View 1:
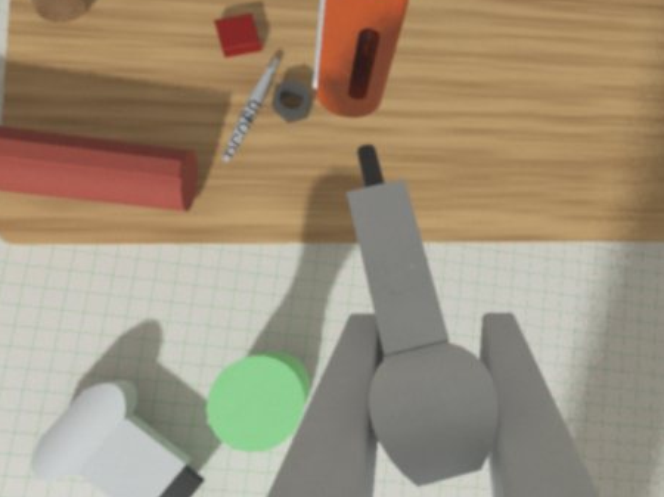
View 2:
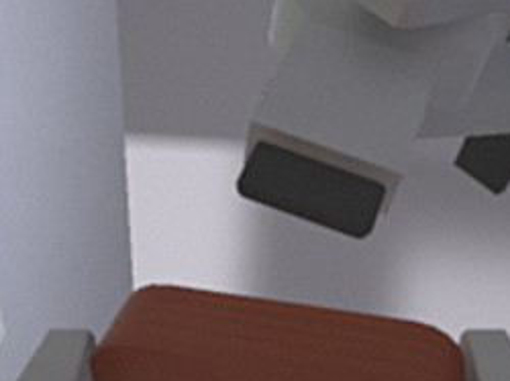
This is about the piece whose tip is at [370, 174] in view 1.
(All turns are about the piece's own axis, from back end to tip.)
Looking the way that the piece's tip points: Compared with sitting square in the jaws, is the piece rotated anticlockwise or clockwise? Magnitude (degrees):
0.5° clockwise
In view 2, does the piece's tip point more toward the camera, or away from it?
toward
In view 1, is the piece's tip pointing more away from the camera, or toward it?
away
